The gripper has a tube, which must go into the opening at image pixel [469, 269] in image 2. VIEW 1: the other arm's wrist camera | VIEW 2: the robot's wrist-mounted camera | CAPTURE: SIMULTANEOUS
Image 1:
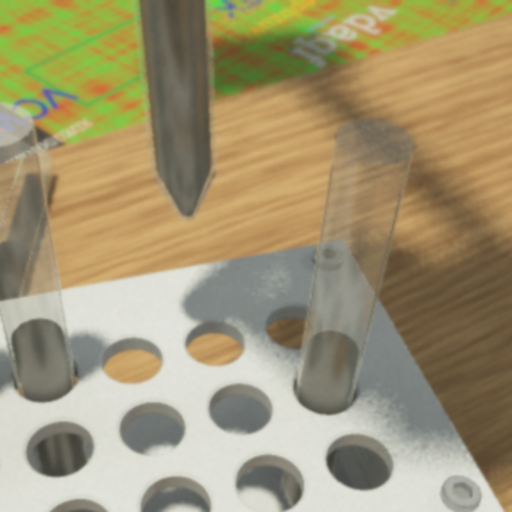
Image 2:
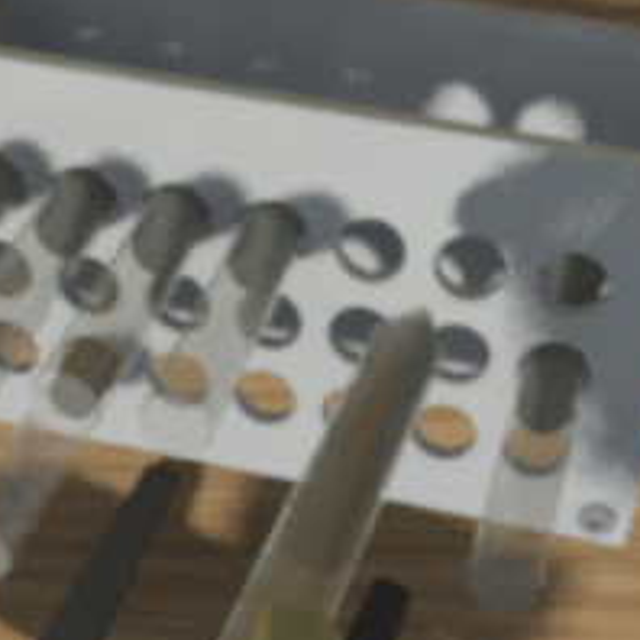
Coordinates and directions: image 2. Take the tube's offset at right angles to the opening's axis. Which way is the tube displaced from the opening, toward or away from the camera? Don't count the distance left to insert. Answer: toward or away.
toward
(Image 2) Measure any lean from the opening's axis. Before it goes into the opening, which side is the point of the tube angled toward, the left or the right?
It's angled toward the right.
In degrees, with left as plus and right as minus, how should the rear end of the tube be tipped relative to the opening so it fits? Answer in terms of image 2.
-3°
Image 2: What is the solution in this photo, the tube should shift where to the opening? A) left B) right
B
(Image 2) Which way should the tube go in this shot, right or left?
It should go right.
